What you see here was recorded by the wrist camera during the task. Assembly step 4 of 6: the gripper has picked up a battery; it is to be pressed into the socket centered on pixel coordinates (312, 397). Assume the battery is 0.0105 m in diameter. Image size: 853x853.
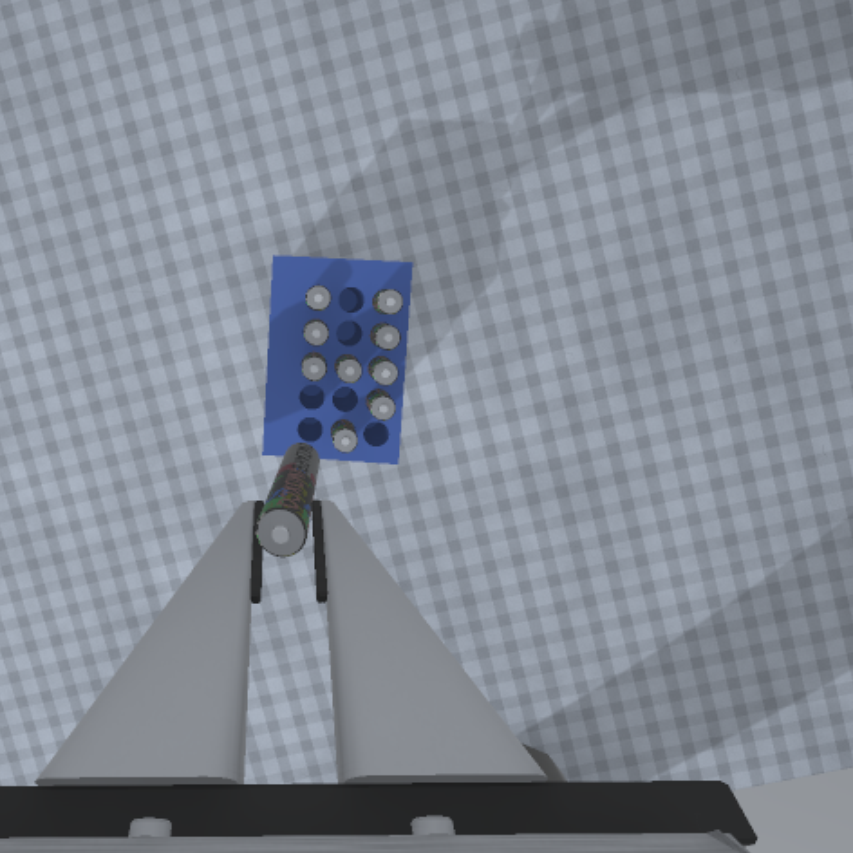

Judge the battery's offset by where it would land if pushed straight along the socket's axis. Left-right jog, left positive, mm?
-3.5 mm
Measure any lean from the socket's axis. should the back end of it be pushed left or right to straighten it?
right
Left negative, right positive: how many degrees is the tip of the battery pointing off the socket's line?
5°
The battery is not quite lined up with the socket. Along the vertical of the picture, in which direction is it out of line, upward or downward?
Downward
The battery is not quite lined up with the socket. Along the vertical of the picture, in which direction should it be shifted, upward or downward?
Upward
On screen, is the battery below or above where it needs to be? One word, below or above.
below
